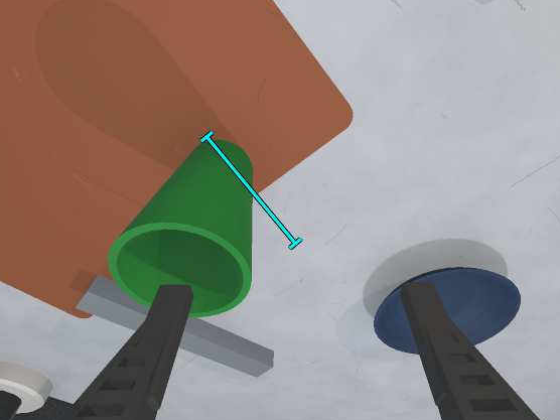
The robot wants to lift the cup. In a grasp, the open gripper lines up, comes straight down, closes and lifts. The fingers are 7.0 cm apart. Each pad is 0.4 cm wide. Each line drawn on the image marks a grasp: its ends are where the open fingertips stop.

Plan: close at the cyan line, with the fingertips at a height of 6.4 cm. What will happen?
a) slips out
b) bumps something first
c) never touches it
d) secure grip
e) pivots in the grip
c
